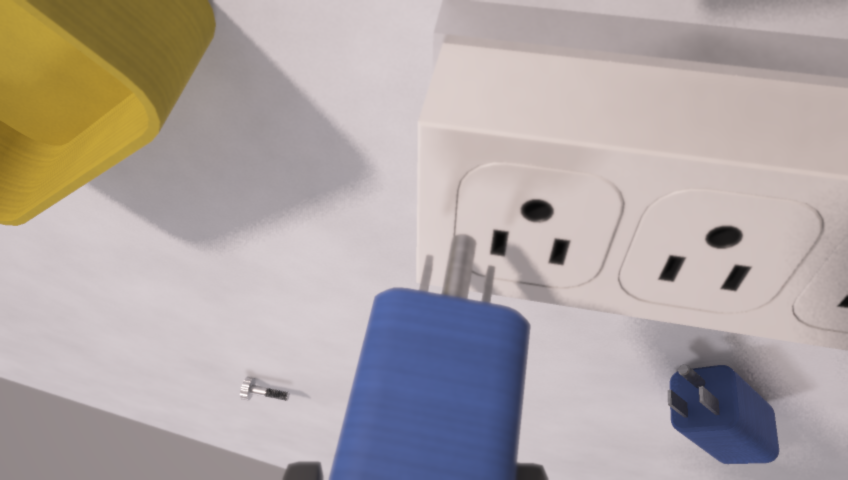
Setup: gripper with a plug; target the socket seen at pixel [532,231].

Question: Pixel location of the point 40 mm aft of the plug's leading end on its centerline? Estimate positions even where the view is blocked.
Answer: [426, 458]

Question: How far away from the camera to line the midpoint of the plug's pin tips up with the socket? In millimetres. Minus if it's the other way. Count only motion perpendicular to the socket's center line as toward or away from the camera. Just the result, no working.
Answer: -0.6

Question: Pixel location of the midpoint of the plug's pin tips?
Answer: [461, 254]

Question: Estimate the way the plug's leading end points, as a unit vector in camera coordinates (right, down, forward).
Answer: [0.18, -0.84, 0.51]

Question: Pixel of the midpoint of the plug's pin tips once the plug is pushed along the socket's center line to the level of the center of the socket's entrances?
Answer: [467, 224]

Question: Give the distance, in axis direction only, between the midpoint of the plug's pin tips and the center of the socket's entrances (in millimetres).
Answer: 8.5 mm

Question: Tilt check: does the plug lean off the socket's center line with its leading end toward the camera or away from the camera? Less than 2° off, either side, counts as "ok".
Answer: Toward

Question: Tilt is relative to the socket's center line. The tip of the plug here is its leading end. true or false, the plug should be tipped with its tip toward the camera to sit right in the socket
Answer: false

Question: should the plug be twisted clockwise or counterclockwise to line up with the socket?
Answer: counterclockwise

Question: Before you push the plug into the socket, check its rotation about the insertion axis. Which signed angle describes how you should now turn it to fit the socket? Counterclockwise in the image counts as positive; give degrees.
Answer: +3°
